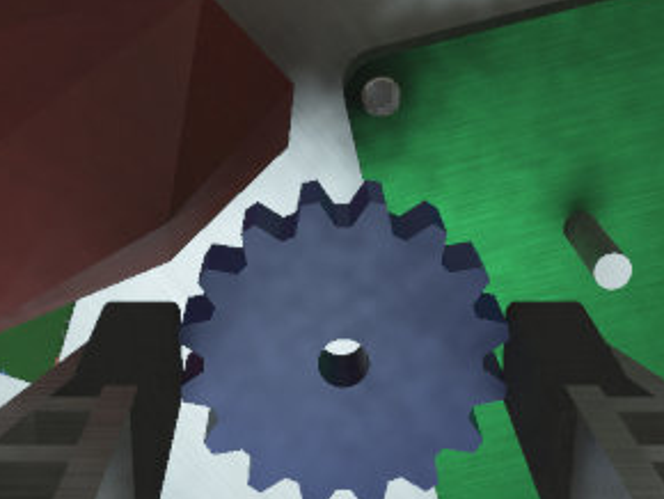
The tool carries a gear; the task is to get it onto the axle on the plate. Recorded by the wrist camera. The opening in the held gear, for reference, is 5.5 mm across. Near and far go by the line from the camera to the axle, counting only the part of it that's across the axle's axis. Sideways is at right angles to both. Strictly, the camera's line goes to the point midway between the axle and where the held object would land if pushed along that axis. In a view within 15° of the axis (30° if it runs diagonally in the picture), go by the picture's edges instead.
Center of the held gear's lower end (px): x=341, y=332
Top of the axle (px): x=612, y=271
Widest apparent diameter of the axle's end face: 39 px
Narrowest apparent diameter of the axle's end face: 35 px
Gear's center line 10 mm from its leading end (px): x=343, y=363
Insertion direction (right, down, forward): [0.00, -0.36, 0.93]
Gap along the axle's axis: 31.9 mm
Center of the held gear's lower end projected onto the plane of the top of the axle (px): x=334, y=253
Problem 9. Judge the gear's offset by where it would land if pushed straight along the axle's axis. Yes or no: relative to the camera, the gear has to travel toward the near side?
No
